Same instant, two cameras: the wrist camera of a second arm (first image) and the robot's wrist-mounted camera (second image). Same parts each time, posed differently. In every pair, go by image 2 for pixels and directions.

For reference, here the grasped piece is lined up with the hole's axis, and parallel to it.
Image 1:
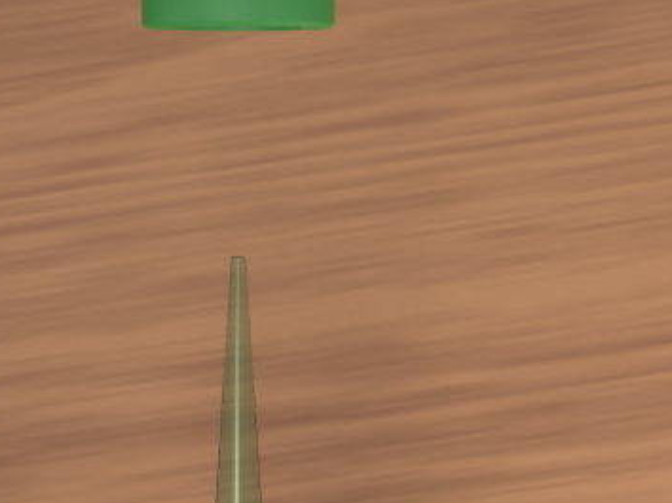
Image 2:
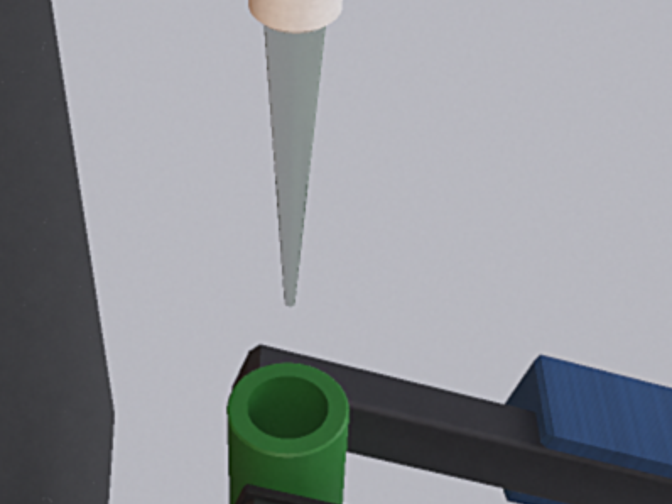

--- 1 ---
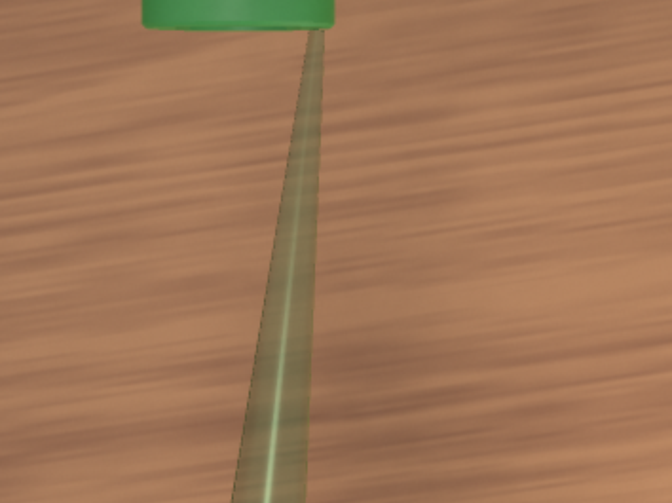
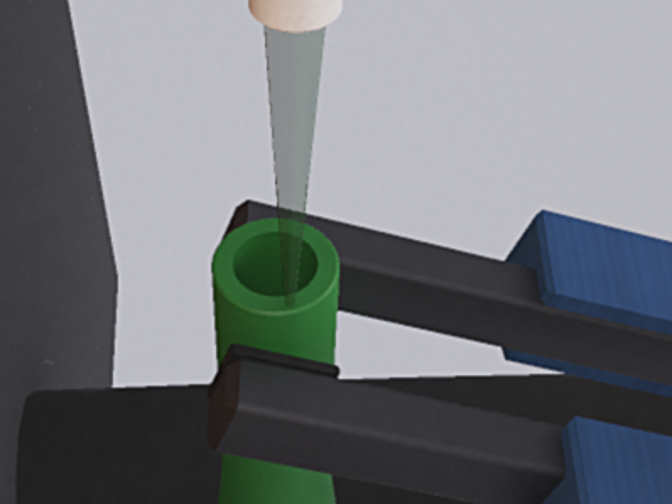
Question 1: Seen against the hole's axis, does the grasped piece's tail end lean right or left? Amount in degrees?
1° right

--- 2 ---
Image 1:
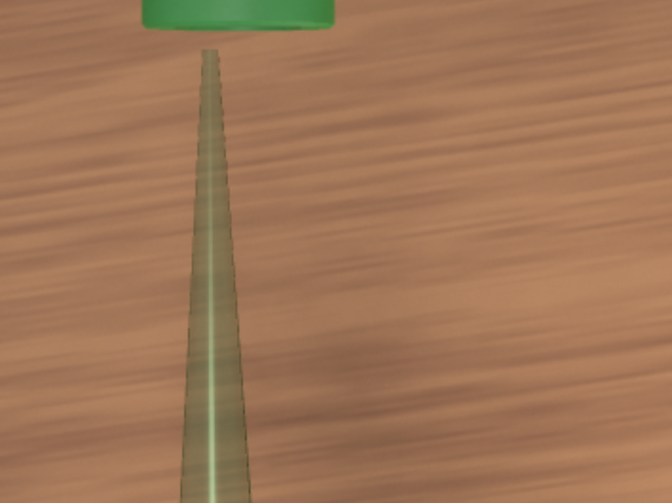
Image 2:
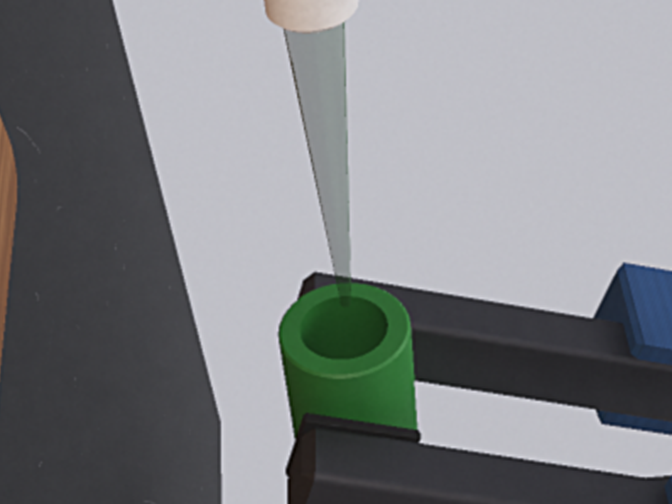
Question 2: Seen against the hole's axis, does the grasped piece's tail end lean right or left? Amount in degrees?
0°

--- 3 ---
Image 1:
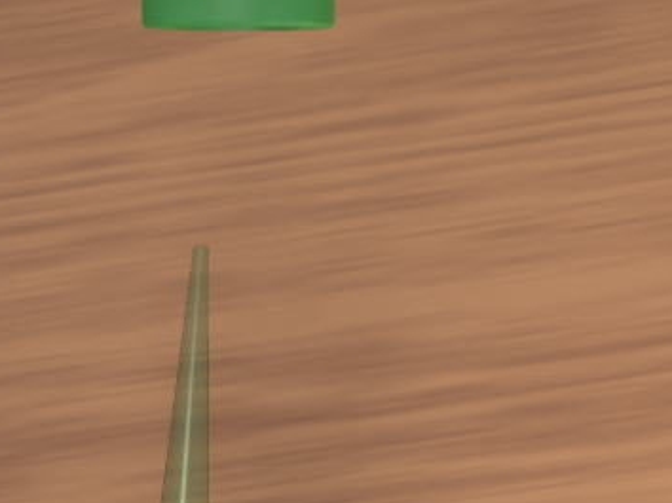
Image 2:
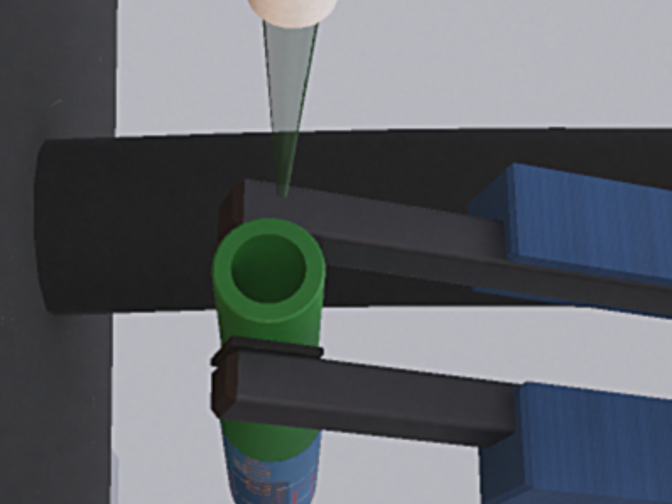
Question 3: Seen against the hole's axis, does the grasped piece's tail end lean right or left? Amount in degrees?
1° right
